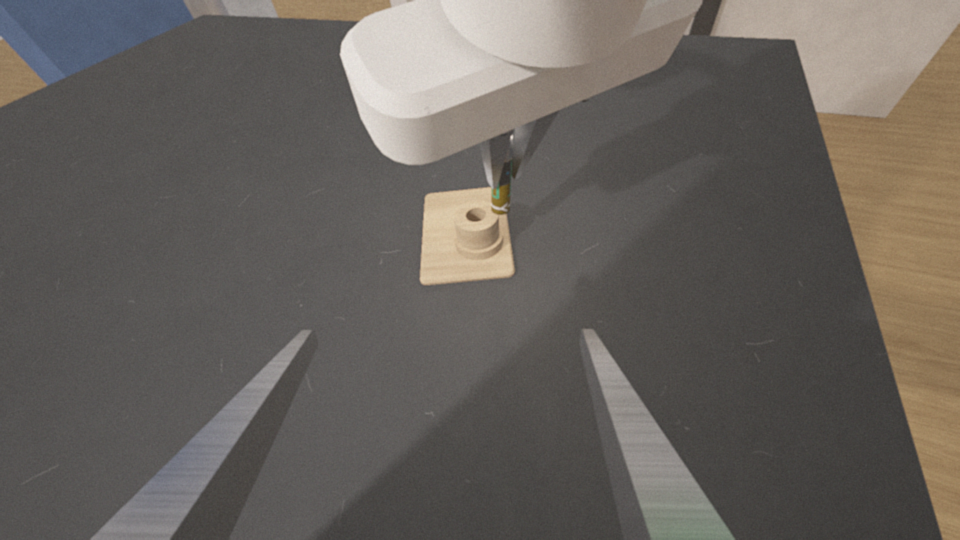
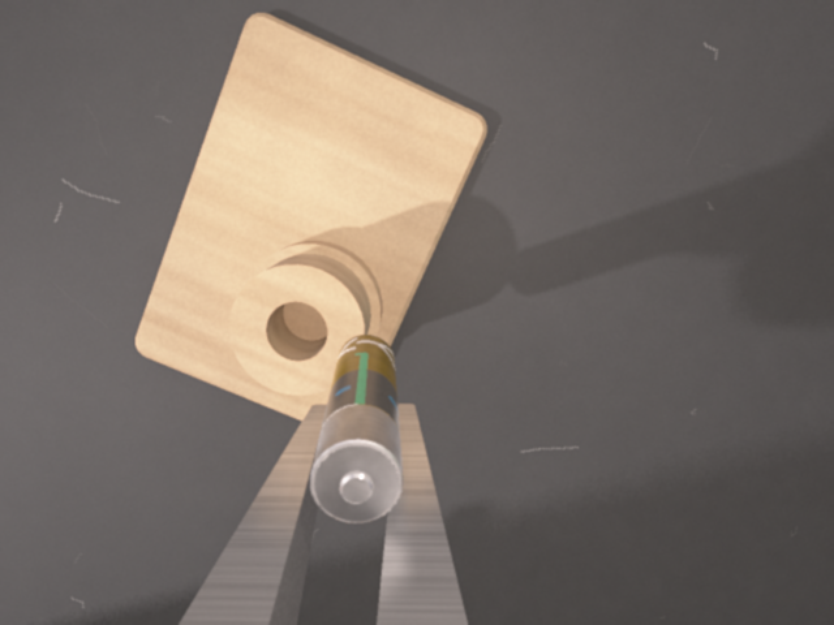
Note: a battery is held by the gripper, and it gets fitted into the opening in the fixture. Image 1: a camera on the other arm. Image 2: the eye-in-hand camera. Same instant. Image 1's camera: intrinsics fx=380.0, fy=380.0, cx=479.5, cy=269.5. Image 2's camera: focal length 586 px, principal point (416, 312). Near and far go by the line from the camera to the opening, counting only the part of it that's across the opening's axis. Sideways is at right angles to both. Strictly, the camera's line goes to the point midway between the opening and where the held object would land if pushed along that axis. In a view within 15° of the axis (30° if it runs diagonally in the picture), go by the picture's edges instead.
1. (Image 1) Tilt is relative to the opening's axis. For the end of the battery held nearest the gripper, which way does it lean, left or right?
right
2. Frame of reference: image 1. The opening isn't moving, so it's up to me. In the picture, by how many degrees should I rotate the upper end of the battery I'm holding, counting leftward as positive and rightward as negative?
3.5°
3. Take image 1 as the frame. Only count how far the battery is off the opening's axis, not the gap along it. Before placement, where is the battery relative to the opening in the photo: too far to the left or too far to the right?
It's too far to the right.
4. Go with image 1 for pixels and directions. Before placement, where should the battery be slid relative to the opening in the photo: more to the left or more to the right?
It should be slid more to the left.
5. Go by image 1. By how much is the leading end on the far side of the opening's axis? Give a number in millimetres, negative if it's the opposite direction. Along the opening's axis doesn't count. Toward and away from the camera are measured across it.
+0.7
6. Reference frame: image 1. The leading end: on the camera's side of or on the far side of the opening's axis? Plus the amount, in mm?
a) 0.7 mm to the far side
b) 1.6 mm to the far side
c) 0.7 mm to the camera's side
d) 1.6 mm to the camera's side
a
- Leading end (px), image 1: (500, 209)
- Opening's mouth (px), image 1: (475, 214)
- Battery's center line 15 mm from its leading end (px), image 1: (500, 187)
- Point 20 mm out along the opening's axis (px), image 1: (472, 186)
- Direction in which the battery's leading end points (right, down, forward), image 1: [0.03, 0.66, 0.75]
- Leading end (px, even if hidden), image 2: (366, 361)
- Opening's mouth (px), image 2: (296, 331)
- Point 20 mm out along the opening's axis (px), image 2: (270, 365)
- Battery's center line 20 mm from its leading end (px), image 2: (363, 402)
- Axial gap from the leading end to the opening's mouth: 1.6 mm
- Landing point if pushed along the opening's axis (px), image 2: (367, 358)
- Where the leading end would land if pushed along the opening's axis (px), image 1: (500, 211)
